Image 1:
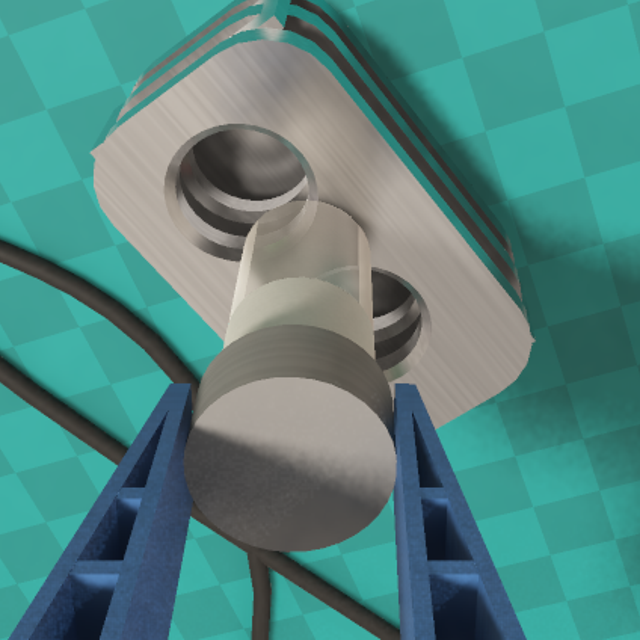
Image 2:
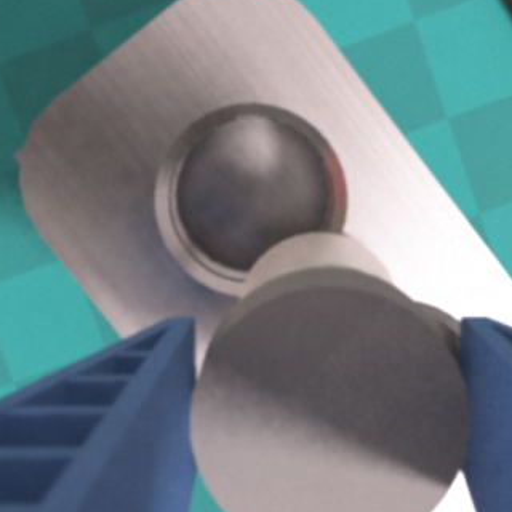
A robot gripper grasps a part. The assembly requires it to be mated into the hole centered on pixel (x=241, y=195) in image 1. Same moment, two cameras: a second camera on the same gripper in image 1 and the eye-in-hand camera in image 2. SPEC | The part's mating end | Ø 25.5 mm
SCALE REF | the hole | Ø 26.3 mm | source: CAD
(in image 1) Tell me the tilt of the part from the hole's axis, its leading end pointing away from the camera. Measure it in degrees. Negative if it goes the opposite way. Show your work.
If it were straight, the part would be seen about 30° from end-on
It's seen about 26° from end-on
Its tail end leans 30 - 26 = 4° towards the camera, so its leading end points away from the camera
Answer: +4

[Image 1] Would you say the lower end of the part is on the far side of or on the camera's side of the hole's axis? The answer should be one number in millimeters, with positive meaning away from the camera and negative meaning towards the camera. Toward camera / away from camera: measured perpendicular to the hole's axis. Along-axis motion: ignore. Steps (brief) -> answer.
Leading end at [307, 256], hole at [241, 195]
Gap along the axis ≈ 0.8 mm
Pushed straight in, it lands at [307, 254]
Its miss has a component of 47.1 px away from the camera
Scale that way ≈ 4.44 px/mm
Offset = 47.1 / 4.44 = 10.6 mm
Answer: +10.6

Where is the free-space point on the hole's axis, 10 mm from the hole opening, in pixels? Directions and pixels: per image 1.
[235, 218]

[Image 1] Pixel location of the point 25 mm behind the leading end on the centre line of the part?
[302, 318]

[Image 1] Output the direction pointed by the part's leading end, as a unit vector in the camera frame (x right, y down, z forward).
[-0.01, -0.40, 0.91]

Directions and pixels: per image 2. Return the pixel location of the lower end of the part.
[319, 312]

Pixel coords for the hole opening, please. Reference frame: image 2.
[398, 392]

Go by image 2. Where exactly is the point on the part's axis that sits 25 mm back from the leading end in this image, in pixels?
[322, 344]

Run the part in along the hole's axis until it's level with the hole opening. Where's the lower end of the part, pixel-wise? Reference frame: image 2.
[318, 311]
